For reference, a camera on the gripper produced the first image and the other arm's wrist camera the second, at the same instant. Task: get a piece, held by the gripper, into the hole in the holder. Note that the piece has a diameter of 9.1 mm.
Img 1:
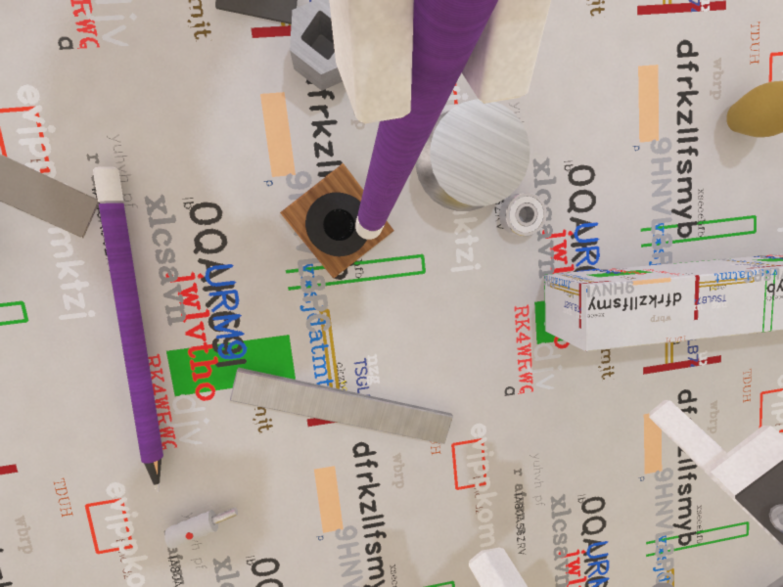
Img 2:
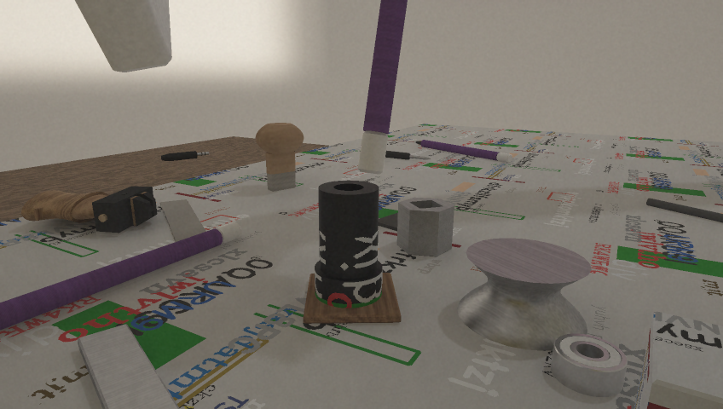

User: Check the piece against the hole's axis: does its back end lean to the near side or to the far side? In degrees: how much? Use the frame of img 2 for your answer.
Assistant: 11° to the far side
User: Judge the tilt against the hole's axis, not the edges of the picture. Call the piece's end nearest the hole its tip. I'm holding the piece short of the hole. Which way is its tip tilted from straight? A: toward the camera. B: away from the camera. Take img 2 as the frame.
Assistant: A
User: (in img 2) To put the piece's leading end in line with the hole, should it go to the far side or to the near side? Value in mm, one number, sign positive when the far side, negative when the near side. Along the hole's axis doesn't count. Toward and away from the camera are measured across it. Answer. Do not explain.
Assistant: 6.2
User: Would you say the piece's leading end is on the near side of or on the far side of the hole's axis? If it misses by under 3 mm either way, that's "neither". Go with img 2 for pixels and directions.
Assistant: Near side
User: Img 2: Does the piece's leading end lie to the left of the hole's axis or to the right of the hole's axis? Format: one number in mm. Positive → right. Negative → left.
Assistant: 7.7
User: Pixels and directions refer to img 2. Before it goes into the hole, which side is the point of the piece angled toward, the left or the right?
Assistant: It's angled toward the left.
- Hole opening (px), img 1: (339, 224)
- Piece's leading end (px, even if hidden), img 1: (368, 226)
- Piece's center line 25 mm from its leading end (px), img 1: (375, 208)
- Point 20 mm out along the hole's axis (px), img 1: (340, 225)
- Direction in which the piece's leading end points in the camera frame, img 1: [-0.13, 0.08, 0.99]
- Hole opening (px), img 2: (348, 187)
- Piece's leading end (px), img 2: (370, 173)
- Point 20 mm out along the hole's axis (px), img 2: (348, 133)
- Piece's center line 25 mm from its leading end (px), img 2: (379, 102)
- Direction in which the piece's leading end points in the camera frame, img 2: [-0.14, 0.99, 0.09]
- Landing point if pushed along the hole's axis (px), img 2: (369, 191)
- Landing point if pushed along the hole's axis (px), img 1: (367, 226)
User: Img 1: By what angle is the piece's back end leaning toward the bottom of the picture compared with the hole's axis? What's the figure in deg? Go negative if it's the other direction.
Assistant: -13
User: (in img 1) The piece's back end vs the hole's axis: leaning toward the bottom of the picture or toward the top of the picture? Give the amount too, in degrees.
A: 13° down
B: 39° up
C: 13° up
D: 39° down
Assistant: C
